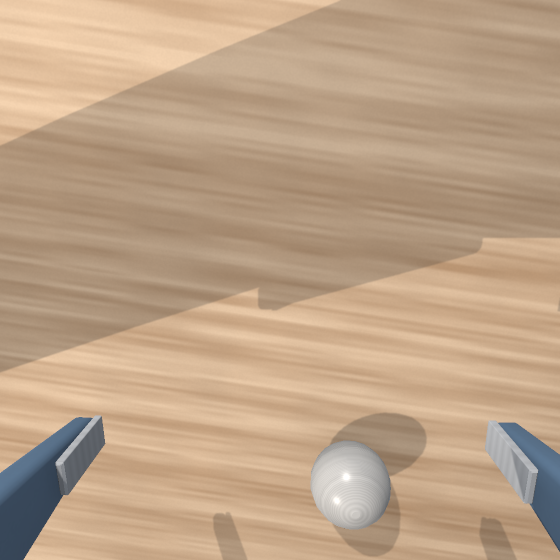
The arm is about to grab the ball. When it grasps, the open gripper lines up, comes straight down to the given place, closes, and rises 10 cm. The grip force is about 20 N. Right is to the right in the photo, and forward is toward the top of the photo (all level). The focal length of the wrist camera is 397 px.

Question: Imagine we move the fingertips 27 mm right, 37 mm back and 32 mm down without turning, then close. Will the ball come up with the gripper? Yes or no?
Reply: No
